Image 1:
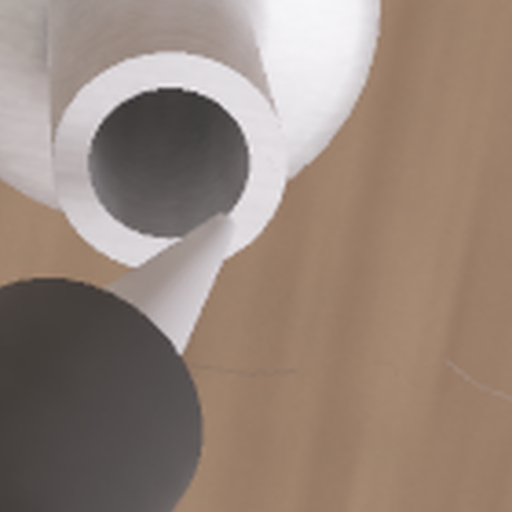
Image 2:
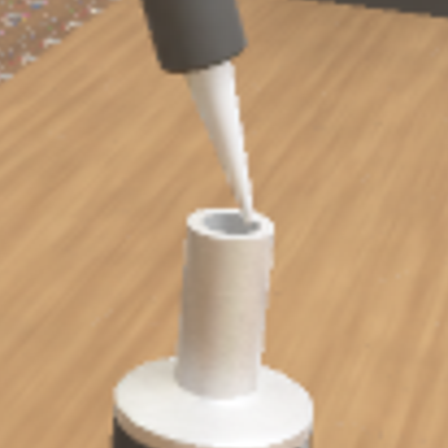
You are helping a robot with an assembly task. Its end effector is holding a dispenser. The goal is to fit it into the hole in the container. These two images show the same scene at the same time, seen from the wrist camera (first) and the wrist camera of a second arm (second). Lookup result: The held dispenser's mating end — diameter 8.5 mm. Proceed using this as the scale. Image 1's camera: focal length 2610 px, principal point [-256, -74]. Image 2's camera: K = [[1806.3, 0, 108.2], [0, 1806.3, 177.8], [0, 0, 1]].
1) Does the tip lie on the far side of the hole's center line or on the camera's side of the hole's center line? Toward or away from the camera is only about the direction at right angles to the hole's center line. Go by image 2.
Camera's side

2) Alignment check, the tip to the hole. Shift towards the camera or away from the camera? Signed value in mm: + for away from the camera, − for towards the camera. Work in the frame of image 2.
+3.6

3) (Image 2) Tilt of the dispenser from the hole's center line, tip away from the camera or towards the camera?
Towards

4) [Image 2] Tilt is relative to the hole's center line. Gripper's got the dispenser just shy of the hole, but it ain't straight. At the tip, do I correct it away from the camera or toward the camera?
Away

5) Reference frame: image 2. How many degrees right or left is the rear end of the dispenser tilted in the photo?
20° left.

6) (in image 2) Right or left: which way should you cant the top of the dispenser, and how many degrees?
Right, 20 degrees
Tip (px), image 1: [222, 226]
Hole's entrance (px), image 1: [168, 163]
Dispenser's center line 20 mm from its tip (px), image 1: [125, 341]
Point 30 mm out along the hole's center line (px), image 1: [199, 358]
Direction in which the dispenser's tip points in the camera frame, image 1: [0.44, -0.23, 0.87]
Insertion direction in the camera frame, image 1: [0.10, -0.26, 0.96]
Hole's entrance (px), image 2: [231, 223]
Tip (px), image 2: [249, 221]
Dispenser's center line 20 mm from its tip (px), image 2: [219, 111]
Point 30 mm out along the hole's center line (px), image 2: [246, 56]
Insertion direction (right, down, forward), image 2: [-0.06, 0.94, 0.34]
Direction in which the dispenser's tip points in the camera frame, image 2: [0.28, 0.93, 0.26]
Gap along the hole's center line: 2.2 mm
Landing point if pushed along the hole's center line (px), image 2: [248, 233]
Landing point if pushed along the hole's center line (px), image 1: [220, 214]

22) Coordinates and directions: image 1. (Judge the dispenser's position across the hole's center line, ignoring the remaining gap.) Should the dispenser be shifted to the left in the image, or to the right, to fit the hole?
It should be shifted to the left.

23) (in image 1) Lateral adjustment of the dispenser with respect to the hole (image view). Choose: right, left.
Left
